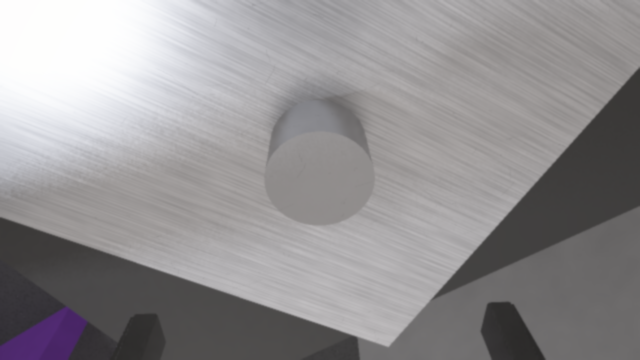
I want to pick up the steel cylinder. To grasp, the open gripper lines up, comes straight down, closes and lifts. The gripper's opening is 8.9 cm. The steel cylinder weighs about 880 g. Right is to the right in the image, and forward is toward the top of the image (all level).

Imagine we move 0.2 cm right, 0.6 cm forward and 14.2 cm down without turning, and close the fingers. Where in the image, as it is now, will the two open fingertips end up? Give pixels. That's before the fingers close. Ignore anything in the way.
(238, 108) and (403, 102)

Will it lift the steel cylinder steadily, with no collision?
No

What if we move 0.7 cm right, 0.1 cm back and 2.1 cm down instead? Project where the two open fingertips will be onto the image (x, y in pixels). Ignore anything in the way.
(203, 276) and (483, 266)

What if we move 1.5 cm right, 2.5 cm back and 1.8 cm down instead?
(234, 332) and (494, 323)

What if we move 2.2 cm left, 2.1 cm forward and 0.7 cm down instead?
(69, 252) and (406, 241)

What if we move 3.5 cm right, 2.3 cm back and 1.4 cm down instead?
(293, 339) and (561, 330)

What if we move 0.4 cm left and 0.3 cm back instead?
(151, 334) and (468, 323)
